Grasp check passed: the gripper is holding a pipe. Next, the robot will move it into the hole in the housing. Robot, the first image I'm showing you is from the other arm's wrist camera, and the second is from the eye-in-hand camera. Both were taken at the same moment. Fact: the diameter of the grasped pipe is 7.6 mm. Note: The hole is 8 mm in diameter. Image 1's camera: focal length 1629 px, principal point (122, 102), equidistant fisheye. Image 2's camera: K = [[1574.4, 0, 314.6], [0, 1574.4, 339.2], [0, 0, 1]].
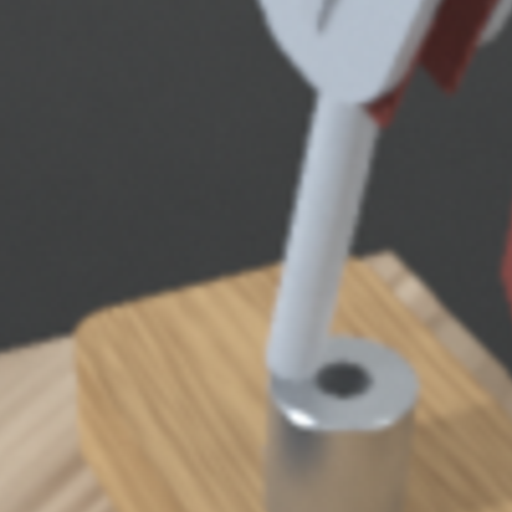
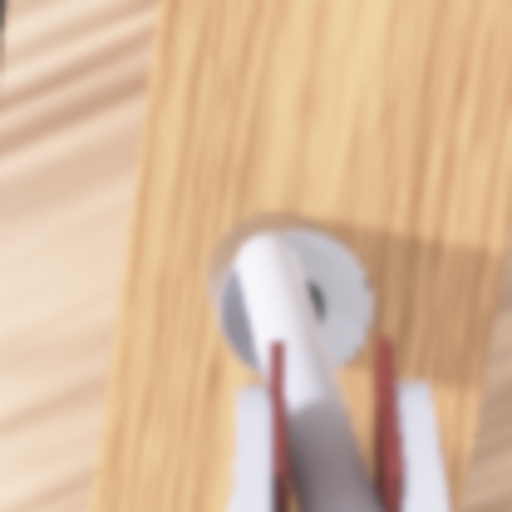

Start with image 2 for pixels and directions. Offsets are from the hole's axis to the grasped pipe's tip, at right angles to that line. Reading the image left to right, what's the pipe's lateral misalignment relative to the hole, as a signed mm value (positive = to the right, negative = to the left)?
-3.8 mm
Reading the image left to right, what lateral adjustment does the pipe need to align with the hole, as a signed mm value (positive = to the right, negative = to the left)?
+3.8 mm
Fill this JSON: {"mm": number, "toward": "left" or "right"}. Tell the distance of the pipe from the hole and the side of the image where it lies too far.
{"mm": 3.8, "toward": "left"}
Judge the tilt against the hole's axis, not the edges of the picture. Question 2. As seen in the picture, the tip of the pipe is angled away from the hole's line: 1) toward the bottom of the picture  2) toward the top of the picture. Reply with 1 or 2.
2
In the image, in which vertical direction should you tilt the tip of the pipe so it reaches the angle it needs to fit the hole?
Down
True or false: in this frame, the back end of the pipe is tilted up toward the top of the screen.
False
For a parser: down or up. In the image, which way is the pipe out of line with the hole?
up
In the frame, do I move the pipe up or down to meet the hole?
down
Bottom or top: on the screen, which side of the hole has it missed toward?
top
